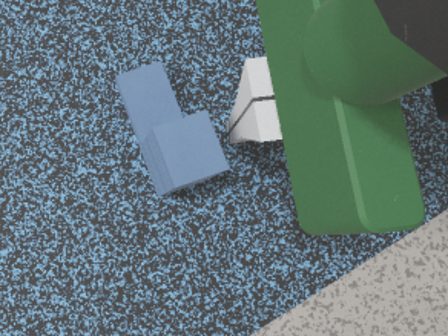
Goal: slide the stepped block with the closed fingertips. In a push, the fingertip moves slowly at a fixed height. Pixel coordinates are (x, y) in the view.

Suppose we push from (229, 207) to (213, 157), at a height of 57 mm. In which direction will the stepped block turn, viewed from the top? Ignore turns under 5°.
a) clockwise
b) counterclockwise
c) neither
b
